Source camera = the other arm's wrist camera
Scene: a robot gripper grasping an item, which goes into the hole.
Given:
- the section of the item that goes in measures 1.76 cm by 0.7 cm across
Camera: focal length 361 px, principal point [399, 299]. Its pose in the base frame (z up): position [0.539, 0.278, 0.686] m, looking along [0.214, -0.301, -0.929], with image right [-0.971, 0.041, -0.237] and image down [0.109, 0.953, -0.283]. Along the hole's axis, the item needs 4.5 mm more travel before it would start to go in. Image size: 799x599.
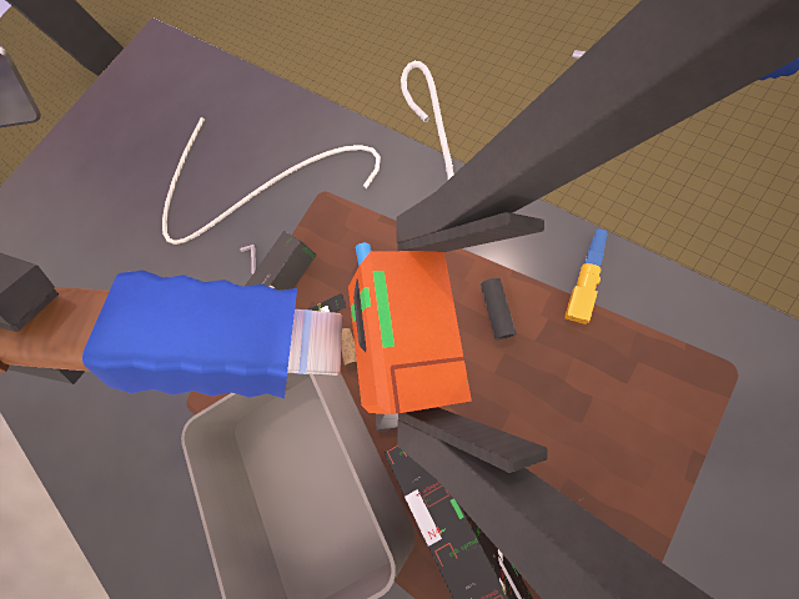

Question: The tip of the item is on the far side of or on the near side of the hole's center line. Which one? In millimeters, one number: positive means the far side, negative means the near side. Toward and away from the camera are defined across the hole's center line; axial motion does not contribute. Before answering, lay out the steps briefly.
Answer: Tip at [339, 347], hole at [358, 317]
Gap along the axis ≈ 4.5 mm
Pushed straight in, it lands at [356, 345]
Its miss has a component of 5.1 px to the far side
Scale that way ≈ 0.77 px/mm
Offset = 5.1 / 0.77 = 6.6 mm
So: 6.6
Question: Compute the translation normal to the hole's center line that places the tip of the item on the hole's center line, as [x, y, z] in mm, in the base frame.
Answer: [-3.5, -5.9, 7.2]
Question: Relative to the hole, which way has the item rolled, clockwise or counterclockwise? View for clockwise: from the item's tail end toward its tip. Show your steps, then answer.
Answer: Across its tip, its midline runs from [338, 377] to [340, 320]
Matched to the hole, that would run from [336, 378] to [341, 317]
So it's rolled about 15° counterclockwise
So: Counterclockwise
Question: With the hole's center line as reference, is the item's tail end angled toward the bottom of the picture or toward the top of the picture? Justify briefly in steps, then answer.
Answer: Tip at [339, 347]
50 mm back along its center line: [121, 331]
If it were straight, that would be at [115, 370]
The difference has a component of 38.6 px toward the top of the picture
At about 4.44 px/mm, that's 38.6 / 4.44 = 8.7 mm
Its tail end leans asin(8.7 / 50) = 10° that way, so its tip points toward the bottom of the picture
So: Up
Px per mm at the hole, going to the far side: 0.8
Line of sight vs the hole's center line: 78 deg
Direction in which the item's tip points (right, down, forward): [0.96, 0.11, 0.27]
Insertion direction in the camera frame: [0.95, -0.06, 0.32]
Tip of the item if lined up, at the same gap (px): [341, 318]
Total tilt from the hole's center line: 10 deg
